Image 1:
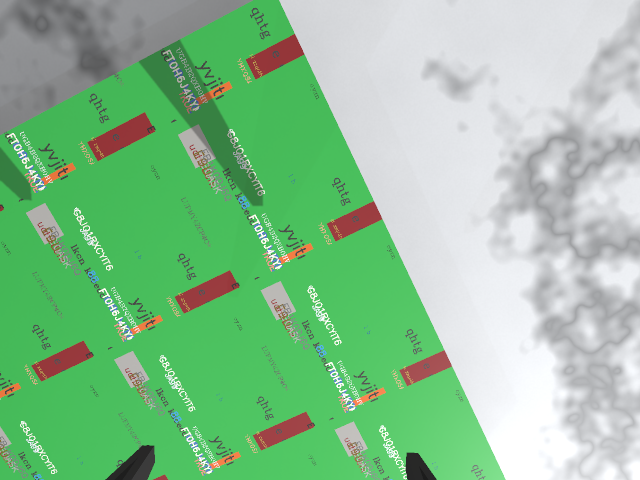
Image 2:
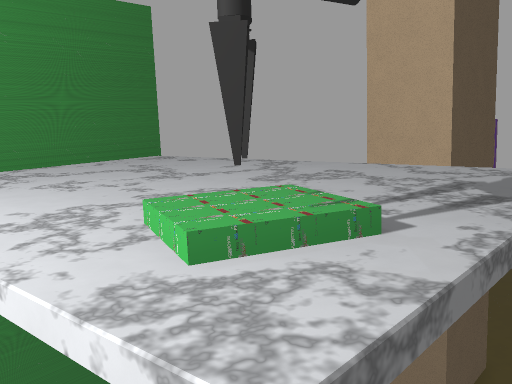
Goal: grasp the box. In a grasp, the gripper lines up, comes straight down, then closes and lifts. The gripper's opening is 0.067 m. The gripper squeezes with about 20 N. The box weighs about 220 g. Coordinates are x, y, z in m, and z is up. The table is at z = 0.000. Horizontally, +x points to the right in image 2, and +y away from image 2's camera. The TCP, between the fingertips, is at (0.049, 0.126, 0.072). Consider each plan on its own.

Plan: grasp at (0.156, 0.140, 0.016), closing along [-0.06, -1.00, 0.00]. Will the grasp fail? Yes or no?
Yes

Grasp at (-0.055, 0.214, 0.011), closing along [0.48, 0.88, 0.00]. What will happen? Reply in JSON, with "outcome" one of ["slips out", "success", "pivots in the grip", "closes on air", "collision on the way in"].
{"outcome": "slips out"}

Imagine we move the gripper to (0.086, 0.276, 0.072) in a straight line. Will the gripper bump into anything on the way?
No
